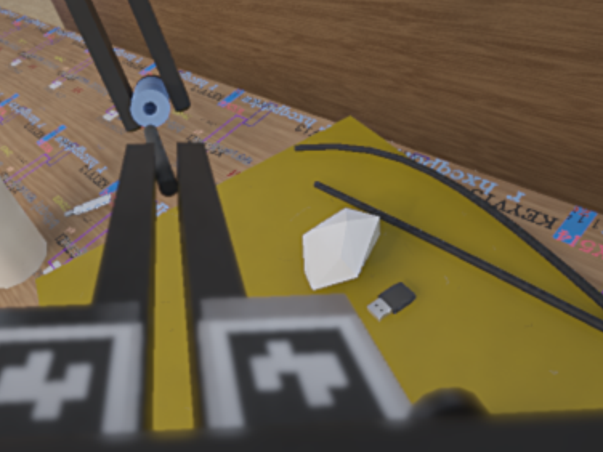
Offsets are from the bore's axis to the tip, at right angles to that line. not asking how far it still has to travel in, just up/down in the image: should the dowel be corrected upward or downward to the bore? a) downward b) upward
b

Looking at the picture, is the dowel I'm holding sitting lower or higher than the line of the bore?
lower

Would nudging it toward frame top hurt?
No

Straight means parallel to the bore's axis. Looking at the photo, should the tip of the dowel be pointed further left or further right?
It should be pointed further right.

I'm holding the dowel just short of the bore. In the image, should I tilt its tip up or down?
Up

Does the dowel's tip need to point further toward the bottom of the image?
No
